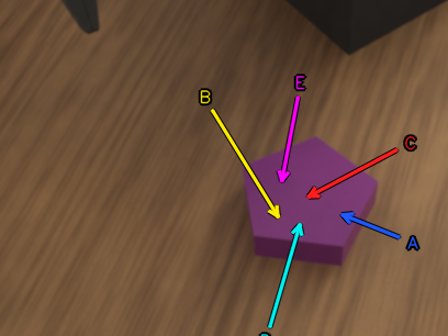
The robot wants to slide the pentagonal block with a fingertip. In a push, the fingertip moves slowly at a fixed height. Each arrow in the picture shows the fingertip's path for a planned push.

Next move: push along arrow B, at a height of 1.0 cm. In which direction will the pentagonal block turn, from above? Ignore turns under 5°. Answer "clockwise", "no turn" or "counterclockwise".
counterclockwise

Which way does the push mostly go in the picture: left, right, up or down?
down

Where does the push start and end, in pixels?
From (212, 110) to (277, 216)
